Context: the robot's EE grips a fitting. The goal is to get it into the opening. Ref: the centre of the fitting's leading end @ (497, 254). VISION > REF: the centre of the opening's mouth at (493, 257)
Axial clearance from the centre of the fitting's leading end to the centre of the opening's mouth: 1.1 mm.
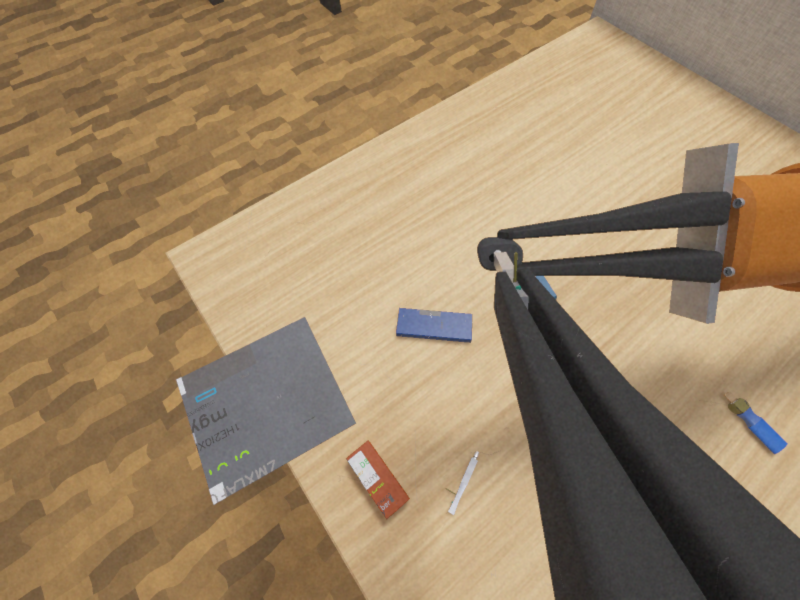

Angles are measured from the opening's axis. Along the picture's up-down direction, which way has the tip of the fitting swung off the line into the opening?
Upward
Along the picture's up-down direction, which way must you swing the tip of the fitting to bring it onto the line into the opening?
Downward
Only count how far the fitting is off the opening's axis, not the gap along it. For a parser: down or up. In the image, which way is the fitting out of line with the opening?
up
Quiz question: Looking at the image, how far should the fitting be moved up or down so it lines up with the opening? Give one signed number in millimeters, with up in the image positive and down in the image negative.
-1.9 mm
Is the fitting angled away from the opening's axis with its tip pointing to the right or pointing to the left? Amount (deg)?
Left, 4°
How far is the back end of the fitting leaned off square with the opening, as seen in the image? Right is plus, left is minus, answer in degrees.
4°
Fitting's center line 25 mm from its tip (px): (507, 273)
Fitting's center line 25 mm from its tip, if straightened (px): (503, 262)
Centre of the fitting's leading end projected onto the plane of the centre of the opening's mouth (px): (497, 253)
